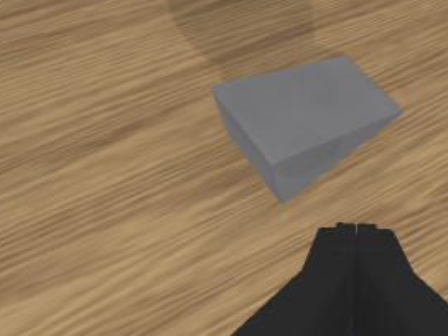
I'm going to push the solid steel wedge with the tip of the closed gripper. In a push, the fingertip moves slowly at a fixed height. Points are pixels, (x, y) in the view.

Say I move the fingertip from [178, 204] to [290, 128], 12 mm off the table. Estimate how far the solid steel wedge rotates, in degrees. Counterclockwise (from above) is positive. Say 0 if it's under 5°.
0
